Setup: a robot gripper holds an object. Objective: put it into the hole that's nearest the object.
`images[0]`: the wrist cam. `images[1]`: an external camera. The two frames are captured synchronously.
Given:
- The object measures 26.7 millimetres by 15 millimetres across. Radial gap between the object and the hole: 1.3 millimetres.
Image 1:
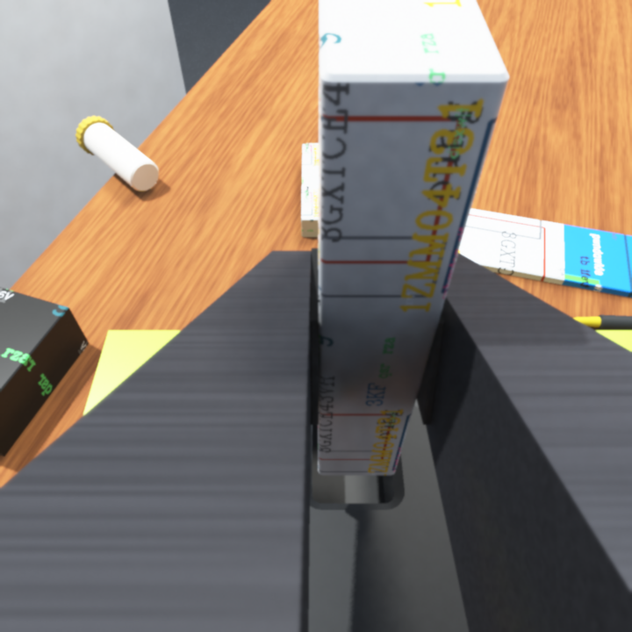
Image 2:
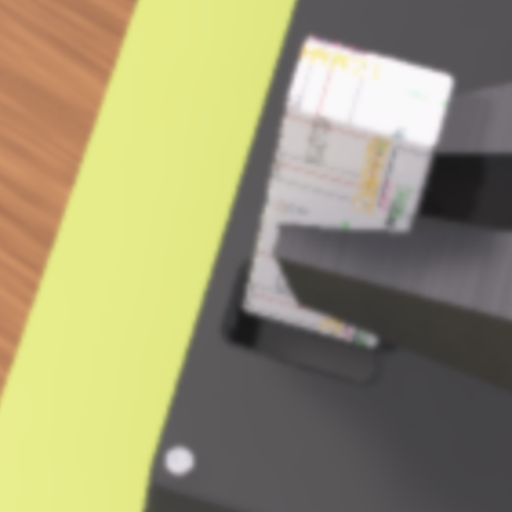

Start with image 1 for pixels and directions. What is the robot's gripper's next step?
It's lined up and straight, so push it straight in.
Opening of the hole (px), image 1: (350, 435)
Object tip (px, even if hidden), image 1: (353, 414)
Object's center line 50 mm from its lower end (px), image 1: (373, 238)
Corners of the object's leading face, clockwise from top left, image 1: (319, 363), (382, 363), (392, 473), (320, 473)
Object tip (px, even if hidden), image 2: (318, 297)
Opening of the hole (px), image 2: (309, 321)
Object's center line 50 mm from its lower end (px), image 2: (350, 173)
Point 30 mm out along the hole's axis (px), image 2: (327, 250)
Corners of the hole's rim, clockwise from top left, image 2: (250, 263), (391, 304), (370, 379), (227, 337)
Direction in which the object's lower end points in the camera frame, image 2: [0.02, 0.54, 0.84]
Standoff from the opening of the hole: 11 mm
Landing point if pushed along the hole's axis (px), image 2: (312, 321)
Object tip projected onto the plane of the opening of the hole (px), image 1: (351, 437)
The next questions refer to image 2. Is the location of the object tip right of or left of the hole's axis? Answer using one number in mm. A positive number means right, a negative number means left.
1
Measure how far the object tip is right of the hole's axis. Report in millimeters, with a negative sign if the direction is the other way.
1
